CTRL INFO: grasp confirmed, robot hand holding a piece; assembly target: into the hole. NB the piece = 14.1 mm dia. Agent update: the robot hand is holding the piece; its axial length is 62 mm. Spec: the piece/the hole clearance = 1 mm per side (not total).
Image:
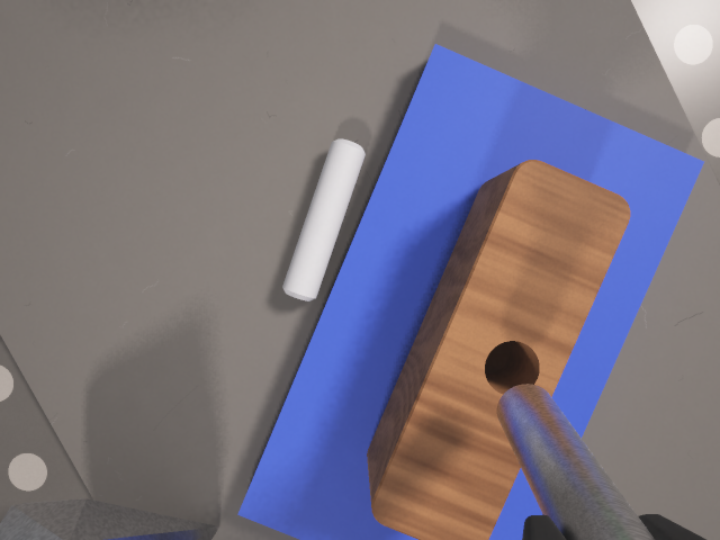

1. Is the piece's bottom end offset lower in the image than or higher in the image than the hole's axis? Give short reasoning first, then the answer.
Tip at (525, 409), hole at (512, 368)
Gap along the axis ≈ 21.0 mm
Pushed straight in, it lands at (500, 387)
Its miss has a component of 19.4 px down in the image
Scale that way ≈ 3.41 px/mm
Offset = 19.4 / 3.41 = 5.7 mm
=> Lower
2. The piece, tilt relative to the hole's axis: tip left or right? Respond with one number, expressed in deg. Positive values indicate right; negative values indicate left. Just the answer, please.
2
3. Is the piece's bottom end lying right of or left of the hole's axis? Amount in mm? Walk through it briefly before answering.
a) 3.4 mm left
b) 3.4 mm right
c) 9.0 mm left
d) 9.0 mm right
Tip at (525, 409), hole at (512, 368)
Gap along the axis ≈ 21.0 mm
Pushed straight in, it lands at (500, 387)
Its miss has a component of 11.5 px left
Scale that way ≈ 3.43 px/mm
Offset = 11.5 / 3.43 = 3.4 mm
=> a
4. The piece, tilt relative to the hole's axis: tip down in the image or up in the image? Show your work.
Tip at (525, 409)
30 mm back along its center line: (570, 486)
If it were straight, that would be at (579, 457)
The difference has a component of 30.3 px down in the image
At about 5.12 px/mm, that's 30.3 / 5.12 = 5.9 mm
Its tail end leans asin(5.9 / 30) = 11° that way, so its tip points up in the image
=> Up
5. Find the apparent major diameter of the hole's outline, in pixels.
55 px
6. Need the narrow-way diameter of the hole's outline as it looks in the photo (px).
54 px
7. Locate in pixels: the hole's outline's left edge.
(484, 368)
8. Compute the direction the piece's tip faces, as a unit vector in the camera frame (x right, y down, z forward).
[0.03, -0.24, 0.97]
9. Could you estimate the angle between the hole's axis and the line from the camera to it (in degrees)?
21 degrees
